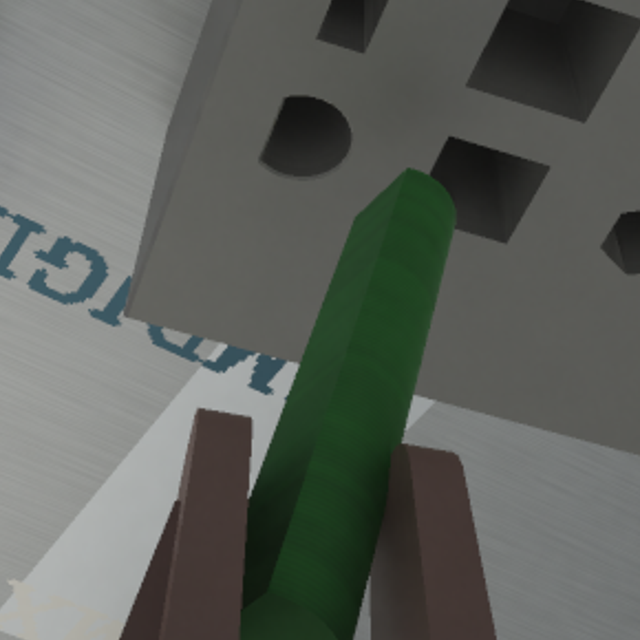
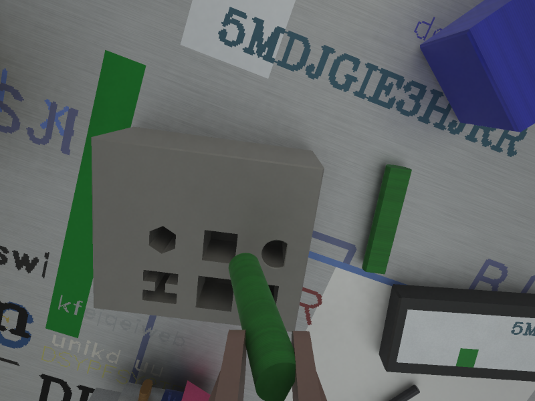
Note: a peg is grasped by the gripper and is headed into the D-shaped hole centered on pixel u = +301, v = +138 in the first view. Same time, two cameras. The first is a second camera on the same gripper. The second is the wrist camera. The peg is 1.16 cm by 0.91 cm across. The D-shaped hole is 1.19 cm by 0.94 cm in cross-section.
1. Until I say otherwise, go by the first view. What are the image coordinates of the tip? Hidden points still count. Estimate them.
(403, 211)
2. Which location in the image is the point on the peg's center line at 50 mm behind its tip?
(278, 605)
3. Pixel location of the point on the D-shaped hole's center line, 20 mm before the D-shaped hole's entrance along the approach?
(292, 258)
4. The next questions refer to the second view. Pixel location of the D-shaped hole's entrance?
(276, 254)
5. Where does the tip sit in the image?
(244, 267)
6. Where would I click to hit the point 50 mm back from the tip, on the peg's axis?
(276, 371)
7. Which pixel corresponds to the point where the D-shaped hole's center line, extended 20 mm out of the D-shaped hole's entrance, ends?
(277, 280)
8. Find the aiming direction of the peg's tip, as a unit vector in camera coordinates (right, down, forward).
[-0.21, -0.32, 0.92]
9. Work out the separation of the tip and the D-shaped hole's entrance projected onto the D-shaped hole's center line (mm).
10.0 mm
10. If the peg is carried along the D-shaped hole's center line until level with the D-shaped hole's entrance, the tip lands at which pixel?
(246, 255)
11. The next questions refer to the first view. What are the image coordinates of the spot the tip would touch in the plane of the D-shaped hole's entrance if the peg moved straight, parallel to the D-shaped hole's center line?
(401, 154)
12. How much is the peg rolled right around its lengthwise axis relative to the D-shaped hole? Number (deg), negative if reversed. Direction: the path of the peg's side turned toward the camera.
17
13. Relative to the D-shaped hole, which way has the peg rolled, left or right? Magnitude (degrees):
right, 17°
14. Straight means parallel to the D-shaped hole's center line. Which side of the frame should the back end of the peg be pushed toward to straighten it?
Right
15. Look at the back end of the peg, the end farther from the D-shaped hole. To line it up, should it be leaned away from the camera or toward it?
Away
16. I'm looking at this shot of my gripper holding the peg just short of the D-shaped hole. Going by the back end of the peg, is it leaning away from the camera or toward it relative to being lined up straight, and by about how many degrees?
Toward the camera, 5°
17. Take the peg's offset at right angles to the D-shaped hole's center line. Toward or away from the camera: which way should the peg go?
Toward the camera
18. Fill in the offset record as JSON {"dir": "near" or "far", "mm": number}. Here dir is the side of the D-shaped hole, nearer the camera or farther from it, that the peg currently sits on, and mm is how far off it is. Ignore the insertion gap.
{"dir": "far", "mm": 2.1}
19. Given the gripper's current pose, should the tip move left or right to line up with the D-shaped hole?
left
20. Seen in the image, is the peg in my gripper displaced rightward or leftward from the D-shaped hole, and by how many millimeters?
Rightward, 11.8 mm
